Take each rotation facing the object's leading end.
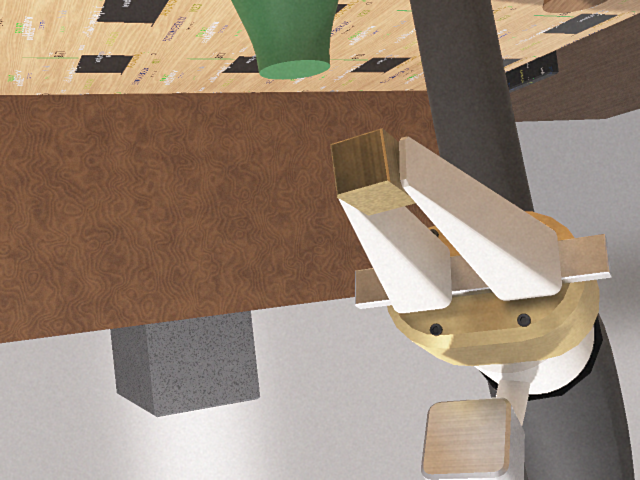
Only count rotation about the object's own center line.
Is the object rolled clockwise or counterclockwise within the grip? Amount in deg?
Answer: counterclockwise, 5°
